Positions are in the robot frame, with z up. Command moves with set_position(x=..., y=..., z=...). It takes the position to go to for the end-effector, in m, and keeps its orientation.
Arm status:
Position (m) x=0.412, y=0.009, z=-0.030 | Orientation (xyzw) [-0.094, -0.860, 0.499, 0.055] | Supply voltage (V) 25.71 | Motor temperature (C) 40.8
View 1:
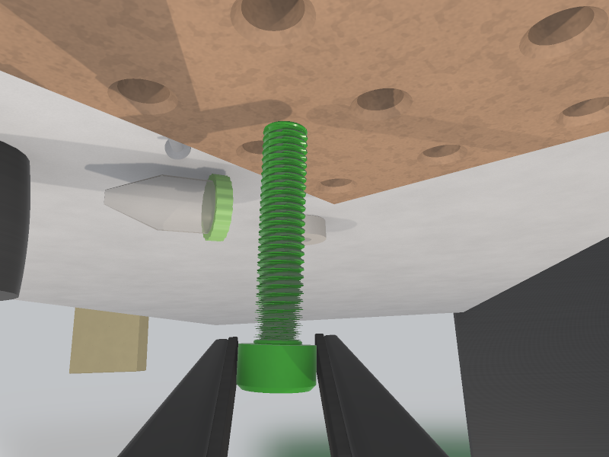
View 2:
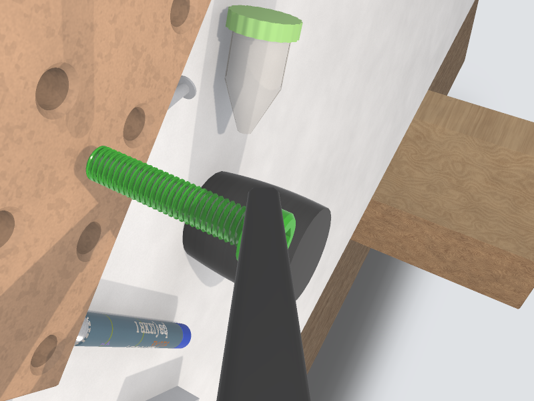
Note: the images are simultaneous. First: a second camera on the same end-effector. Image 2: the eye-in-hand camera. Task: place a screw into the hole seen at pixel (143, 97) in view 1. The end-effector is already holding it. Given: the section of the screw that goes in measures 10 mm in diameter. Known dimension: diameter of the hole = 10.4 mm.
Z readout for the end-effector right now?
-0.030
